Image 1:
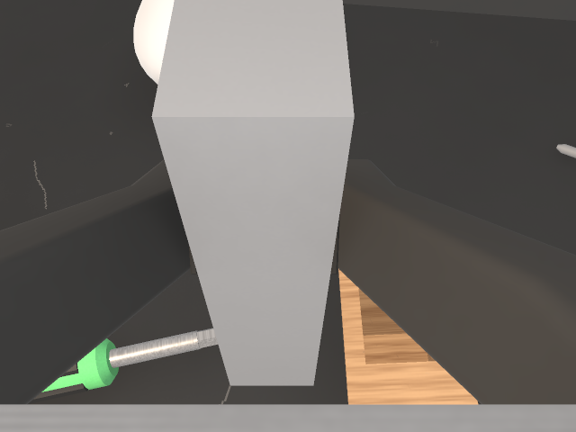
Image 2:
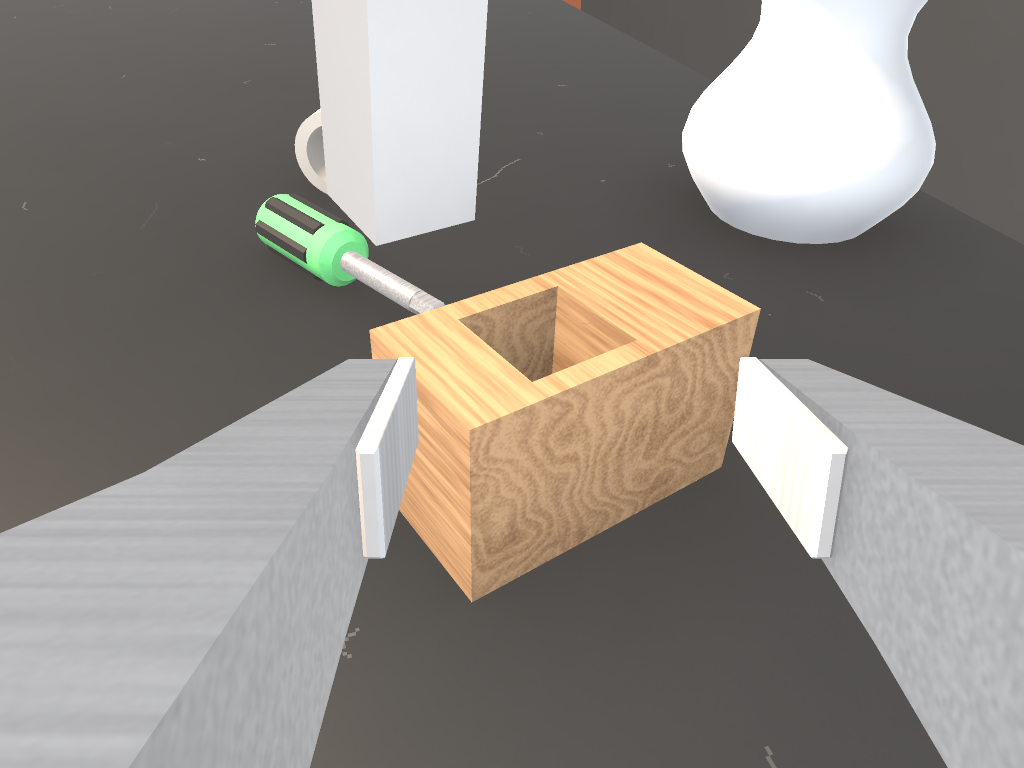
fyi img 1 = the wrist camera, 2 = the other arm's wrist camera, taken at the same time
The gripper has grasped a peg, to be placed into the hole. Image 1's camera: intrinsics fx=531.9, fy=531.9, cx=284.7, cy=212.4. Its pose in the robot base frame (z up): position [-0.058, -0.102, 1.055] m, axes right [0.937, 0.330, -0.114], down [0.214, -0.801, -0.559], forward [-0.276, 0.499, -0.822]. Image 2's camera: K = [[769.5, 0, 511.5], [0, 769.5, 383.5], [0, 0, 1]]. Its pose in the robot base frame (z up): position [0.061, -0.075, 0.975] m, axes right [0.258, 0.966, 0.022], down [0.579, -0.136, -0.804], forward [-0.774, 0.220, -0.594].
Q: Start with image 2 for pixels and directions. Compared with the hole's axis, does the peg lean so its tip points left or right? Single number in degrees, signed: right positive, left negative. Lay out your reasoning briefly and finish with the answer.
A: Tip at [400, 207]
30 mm back along its center line: [398, 65]
If it were straight, that would be at [390, 60]
The difference has a component of 9.2 px right
At about 5.25 px/mm, that's 9.2 / 5.25 = 1.8 mm
Its upper end leans asin(1.8 / 30) = 3° that way, so its tip points left
=> -3
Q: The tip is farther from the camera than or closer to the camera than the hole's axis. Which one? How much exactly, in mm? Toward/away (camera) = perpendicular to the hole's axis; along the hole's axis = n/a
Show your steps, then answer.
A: Image 2: tip at [400, 207], hole at [546, 329]
Image 1: tip at [272, 345], hole at [402, 322]
Let g be the gap along the axis, d the offset away from image 2's camera, and s the offset to the right in image 2
s ≈ -29.9 mm
In image 2 it looks 24.7 mm out along the axis: 0.85 g + 0.53 d + 0.06 s = 24.7
In image 1 it looks -35.2 mm across the axis (right is positive): -0.96 d + 0.27 s = -35.2
Solving: g = 13.6 mm, d = 28.3 mm
=> 28.3 mm farther
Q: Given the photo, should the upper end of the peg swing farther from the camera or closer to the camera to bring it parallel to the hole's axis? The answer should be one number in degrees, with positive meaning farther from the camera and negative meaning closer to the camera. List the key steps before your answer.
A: Tip at [400, 207]
30 mm back along its center line: [398, 65]
If it were straight, that would be at [390, 60]
The difference has a component of 4.1 px closer to the camera
At about 1.41 px/mm, that's 4.1 / 1.41 = 2.9 mm
Its upper end leans asin(2.9 / 30) = 6° that way, so its tip points farther from the camera
=> +6
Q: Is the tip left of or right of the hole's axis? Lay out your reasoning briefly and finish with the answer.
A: Tip at [400, 207], hole at [546, 329]
Gap along the axis ≈ 13.7 mm
Pushed straight in, it lands at [404, 263]
Its miss has a component of 140.5 px left
Scale that way ≈ 4.7 px/mm
Offset = 140.5 / 4.7 = 29.9 mm
=> left
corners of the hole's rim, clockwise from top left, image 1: [358, 288], [436, 283], [451, 360], [365, 364]
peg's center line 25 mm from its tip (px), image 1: [270, 310]
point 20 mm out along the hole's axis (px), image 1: [407, 295]
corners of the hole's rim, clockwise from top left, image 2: [457, 319], [557, 285], [637, 339], [532, 382]
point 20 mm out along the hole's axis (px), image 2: [551, 237]
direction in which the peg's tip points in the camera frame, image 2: [-0.09, 0.74, 0.67]
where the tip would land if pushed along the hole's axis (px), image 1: [278, 360]
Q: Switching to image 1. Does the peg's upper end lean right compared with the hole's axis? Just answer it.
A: yes
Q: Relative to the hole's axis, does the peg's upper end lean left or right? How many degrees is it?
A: 7° right
